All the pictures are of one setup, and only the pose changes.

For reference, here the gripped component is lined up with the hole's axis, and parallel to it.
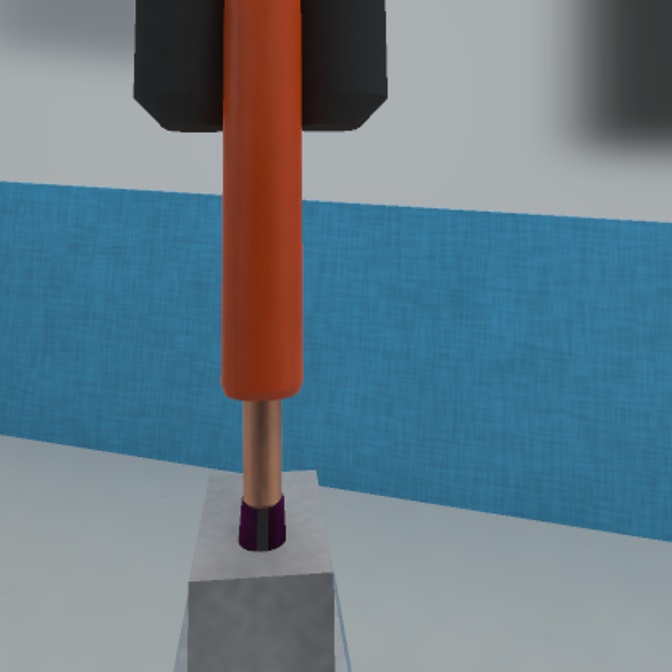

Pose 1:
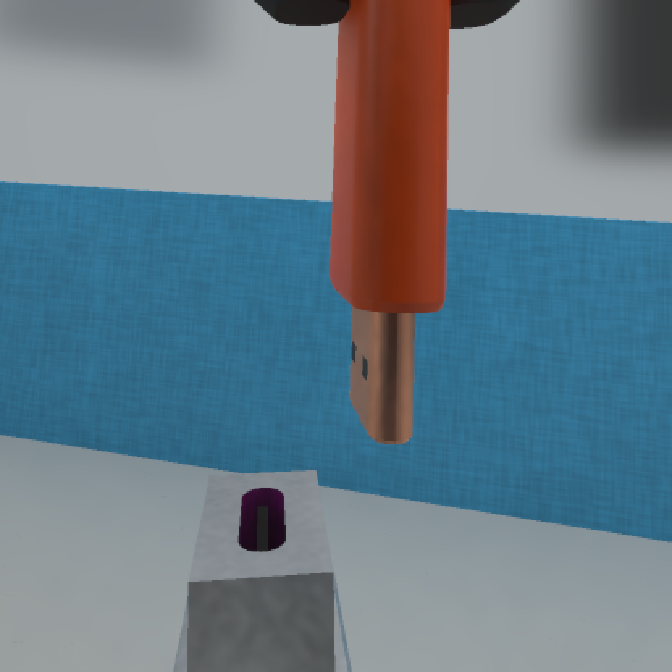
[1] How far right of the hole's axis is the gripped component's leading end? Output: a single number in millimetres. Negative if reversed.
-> 7
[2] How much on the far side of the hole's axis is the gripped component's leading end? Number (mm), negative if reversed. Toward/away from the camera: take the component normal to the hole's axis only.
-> -8
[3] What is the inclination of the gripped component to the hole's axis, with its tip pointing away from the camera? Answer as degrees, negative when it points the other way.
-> 0
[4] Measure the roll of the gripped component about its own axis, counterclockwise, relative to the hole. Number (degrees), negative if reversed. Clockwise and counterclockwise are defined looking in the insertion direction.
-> 2
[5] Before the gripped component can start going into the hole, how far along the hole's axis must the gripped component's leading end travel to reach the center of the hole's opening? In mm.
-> 9 mm

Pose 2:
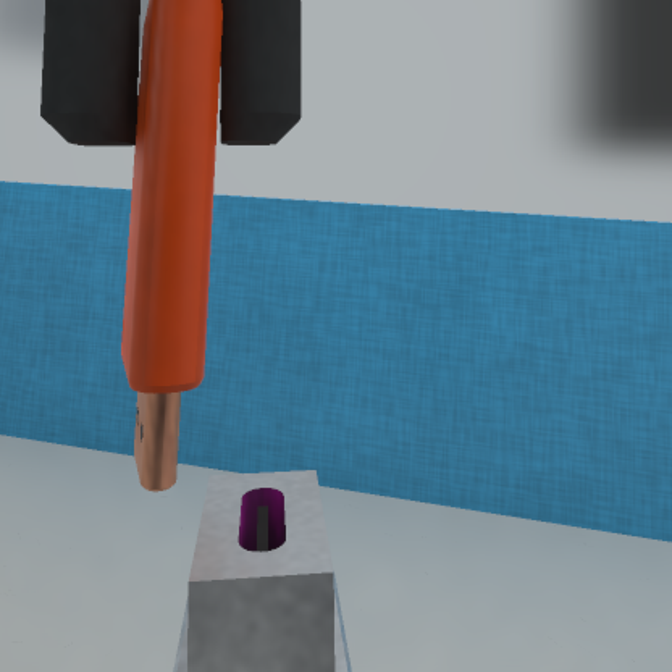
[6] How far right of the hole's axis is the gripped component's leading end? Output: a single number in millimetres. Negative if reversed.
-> -8
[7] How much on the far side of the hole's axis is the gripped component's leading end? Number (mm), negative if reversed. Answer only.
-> 6
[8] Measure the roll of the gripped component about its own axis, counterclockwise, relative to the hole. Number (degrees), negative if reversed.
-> 15
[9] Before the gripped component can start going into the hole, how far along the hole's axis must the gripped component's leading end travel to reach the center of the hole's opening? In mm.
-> 2 mm

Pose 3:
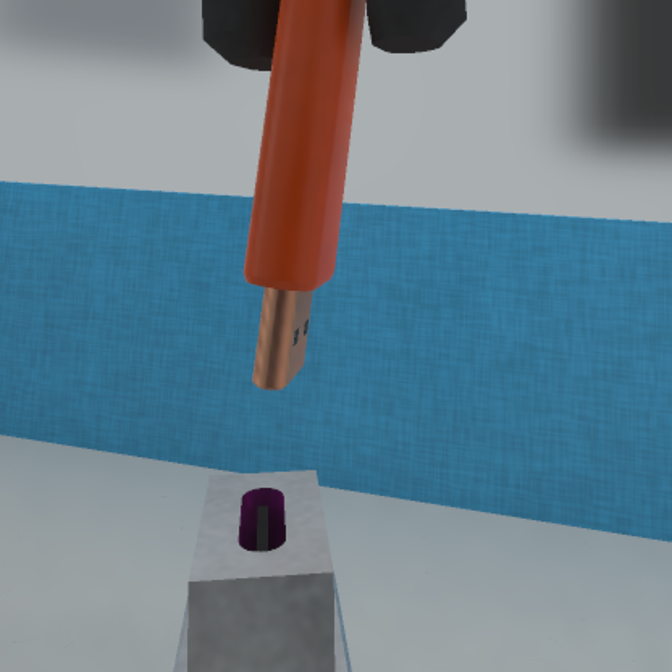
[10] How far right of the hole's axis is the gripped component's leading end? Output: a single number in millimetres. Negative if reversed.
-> 1
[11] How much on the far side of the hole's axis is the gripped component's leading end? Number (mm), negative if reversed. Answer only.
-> 3
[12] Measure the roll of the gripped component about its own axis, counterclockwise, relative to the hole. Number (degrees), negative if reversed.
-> -15
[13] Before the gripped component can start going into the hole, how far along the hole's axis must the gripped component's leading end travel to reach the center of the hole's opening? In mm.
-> 8 mm
